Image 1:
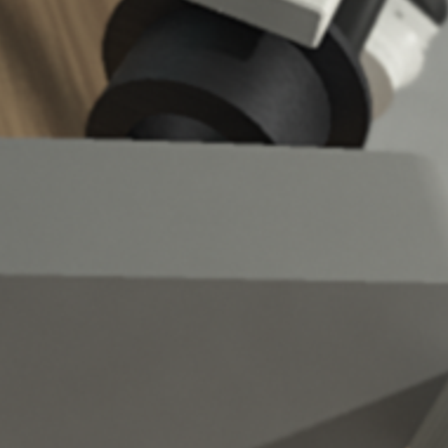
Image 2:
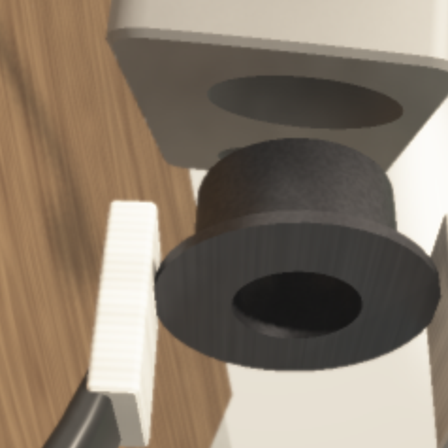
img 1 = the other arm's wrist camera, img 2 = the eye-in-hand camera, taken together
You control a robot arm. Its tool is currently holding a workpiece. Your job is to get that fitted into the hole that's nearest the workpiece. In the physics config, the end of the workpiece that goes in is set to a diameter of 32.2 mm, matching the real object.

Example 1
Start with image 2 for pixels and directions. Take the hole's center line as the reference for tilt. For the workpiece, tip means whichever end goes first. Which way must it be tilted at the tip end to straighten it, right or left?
right
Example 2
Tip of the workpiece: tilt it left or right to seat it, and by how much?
Right by 5°
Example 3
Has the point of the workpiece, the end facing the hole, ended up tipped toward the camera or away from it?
Away from it
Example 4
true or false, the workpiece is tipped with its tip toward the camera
false
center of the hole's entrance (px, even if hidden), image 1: (201, 258)
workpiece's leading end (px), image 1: (187, 168)
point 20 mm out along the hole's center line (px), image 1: (184, 151)
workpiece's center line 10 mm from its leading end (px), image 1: (213, 124)
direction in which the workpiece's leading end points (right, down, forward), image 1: [-0.49, 0.71, -0.50]
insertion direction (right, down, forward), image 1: [0.00, 0.78, -0.63]
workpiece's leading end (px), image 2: (295, 203)
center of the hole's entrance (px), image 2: (304, 104)
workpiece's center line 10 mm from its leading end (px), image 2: (296, 254)
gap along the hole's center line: 16.5 mm
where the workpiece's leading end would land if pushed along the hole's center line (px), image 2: (304, 104)
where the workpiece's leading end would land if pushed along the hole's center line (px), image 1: (201, 258)
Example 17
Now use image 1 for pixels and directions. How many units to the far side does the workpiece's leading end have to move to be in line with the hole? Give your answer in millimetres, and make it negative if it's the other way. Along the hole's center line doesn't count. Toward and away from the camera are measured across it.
0.0
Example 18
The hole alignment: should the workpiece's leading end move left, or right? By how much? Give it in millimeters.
0.0 mm
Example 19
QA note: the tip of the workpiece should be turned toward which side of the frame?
Right
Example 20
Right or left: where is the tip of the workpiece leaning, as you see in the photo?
left
